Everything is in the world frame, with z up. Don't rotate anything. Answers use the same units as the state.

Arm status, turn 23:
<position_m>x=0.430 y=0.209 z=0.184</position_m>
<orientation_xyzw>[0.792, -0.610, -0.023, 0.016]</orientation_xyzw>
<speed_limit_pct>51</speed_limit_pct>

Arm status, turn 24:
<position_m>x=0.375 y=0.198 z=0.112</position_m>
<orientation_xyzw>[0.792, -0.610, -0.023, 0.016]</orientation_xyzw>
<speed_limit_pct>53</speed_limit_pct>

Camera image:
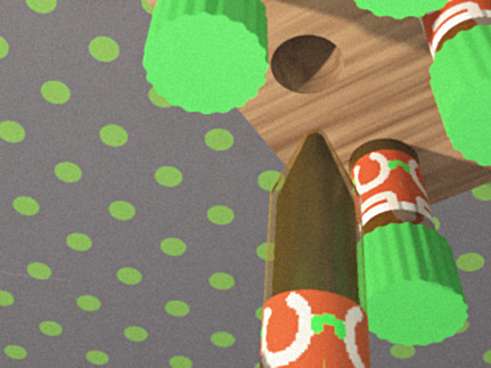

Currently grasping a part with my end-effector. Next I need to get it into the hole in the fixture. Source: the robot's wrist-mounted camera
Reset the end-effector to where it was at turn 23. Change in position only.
x=0.055 y=0.011 z=0.072
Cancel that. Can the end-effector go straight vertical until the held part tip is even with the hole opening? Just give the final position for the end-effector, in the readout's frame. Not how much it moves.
x=0.375 y=0.198 z=0.087
